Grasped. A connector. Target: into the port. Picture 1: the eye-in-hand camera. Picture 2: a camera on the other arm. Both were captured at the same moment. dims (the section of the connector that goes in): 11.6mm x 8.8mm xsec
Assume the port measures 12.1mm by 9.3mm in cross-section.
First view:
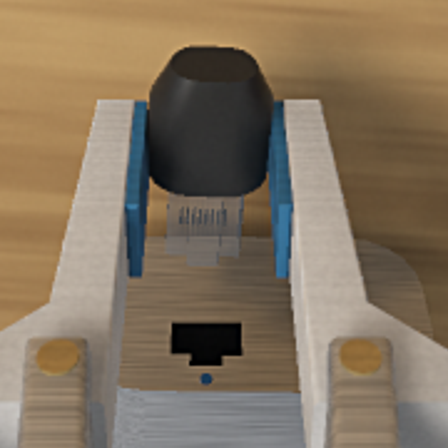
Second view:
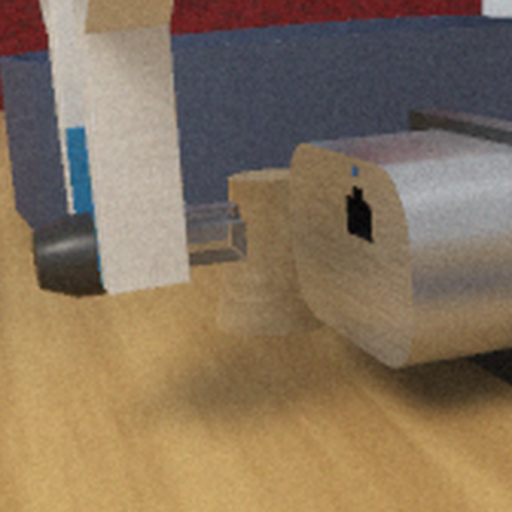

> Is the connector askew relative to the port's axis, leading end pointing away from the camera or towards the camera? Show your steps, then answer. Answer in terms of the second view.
If it were straight, the connector would be seen about 75° from end-on
It's seen about 77° from end-on
Its rear end leans 77 - 75 = 2° away from the camera, so its leading end points towards the camera
=> Towards

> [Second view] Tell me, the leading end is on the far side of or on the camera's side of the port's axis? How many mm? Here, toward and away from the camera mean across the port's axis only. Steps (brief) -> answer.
The second view: leading end at (238, 234), port at (358, 218)
The first view: leading end at (202, 241), port at (206, 338)
Let g be the gap along the axis, d the offset away from the second view's camera, and s the offset downward in the second view
s ≈ 0.0 mm
In the second view it looks 20.8 mm out along the axis: 0.94 g + 0.35 d = 20.8
In the first view it looks -1.0 mm across the axis (right is positive): 0.98 d - 0.22 s = -1.0
Solving: g = 22.5 mm, d = -1.0 mm
=> Camera's side, 1.0 mm

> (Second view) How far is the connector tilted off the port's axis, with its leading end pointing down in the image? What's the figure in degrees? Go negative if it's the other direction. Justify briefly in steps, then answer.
Leading end at (238, 234)
30 mm back along its center line: (64, 256)
If it were straight, that would be at (65, 261)
The difference has a component of 4.3 px up in the image
At about 6.01 px/mm, that's 4.3 / 6.01 = 0.7 mm
Its rear end leans asin(0.7 / 30) = 1° that way, so its leading end points down in the image
=> 1

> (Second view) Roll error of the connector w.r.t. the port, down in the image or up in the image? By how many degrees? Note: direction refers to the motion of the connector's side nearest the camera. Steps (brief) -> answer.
Across its leading end, its midline runs from (236, 209) to (239, 259)
Matched to the port, that would run from (236, 209) to (239, 259)
So it's rolled about 0°
=> 0 deg
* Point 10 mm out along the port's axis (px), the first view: (207, 296)
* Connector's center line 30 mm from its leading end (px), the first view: (212, 91)
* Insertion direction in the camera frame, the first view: [-0.02, 0.86, 0.51]
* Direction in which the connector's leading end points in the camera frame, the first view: [-0.05, 0.85, 0.52]
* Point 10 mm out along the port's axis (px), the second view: (305, 225)
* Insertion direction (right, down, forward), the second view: [0.93, -0.19, 0.33]
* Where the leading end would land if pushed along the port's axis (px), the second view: (360, 218)
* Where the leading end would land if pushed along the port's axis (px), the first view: (200, 339)

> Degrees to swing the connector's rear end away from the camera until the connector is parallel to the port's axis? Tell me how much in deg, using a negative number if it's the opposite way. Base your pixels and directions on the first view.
1
